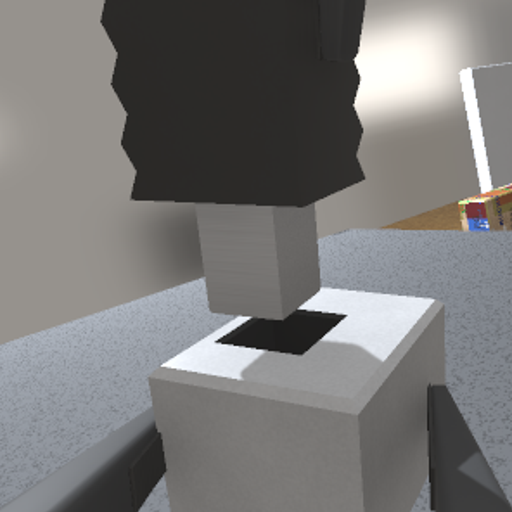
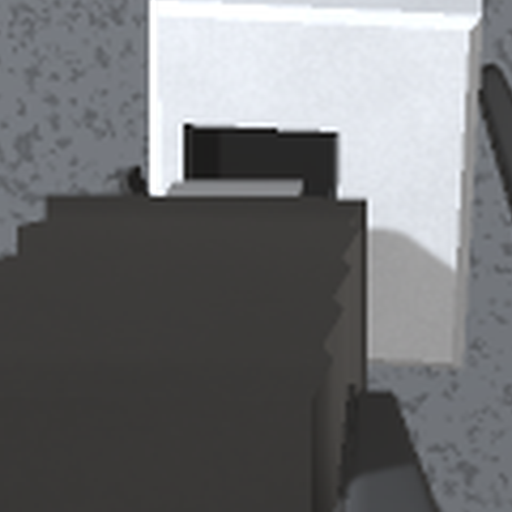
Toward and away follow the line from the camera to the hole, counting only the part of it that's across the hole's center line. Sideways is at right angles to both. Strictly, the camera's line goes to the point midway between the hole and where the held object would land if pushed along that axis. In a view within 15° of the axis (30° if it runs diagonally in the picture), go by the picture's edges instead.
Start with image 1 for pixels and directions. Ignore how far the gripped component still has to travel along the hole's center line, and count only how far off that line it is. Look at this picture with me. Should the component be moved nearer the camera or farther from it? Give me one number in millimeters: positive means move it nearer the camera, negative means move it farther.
-1 mm

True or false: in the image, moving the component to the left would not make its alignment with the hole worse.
False
